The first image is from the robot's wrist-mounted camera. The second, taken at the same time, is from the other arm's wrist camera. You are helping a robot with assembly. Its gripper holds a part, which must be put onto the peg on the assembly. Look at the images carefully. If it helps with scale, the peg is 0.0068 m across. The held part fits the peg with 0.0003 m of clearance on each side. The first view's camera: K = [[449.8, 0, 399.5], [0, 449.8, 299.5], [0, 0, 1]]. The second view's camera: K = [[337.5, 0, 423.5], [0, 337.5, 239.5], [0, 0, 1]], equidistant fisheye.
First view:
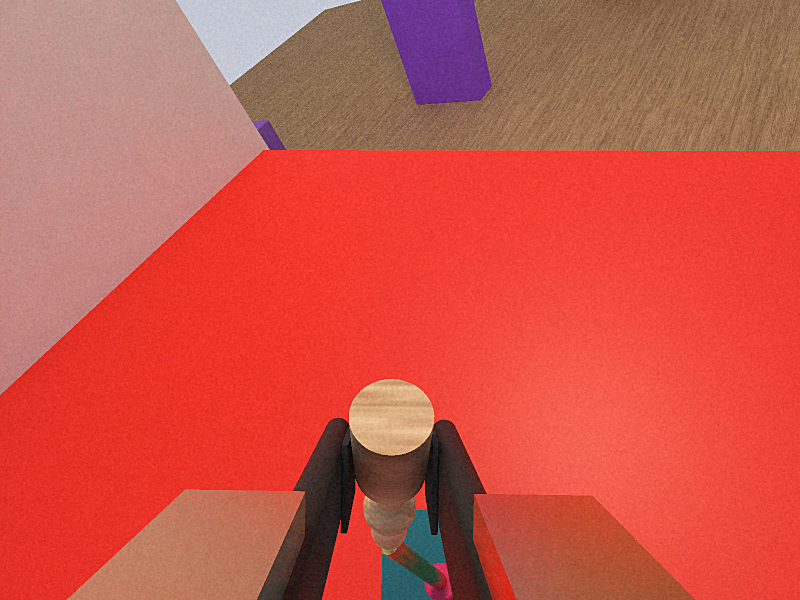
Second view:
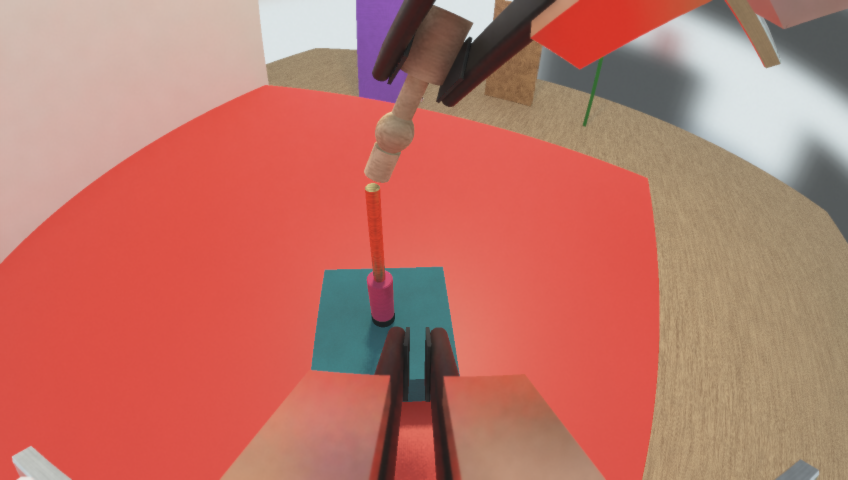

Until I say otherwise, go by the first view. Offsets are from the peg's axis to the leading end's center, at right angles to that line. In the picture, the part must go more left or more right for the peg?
More left
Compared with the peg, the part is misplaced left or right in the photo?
Right
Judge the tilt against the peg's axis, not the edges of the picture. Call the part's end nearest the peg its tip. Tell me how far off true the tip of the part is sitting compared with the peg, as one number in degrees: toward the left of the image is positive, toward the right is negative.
22°
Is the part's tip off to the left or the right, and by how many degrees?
The left, 22°
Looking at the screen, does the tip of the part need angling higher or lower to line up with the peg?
Higher
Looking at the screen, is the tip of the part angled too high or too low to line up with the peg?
Too low
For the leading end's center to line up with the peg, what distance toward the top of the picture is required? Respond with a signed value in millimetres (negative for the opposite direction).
-2.7
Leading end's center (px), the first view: (389, 530)
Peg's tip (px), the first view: (387, 543)
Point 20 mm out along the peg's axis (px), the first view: (364, 525)
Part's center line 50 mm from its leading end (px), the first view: (390, 465)
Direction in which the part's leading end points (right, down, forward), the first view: [-0.02, 0.70, 0.71]
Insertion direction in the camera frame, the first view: [0.35, 0.64, 0.68]
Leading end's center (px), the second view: (376, 175)
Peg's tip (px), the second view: (372, 186)
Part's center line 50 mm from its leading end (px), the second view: (422, 70)
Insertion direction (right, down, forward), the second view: [-0.04, 0.73, 0.68]
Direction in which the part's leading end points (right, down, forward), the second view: [-0.40, 0.71, 0.58]
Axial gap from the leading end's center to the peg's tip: 4.1 mm
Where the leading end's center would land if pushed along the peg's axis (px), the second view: (377, 183)
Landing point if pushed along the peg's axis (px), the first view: (393, 534)
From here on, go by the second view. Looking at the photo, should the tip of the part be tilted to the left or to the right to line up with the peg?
To the right.
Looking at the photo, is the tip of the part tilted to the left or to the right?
To the left.
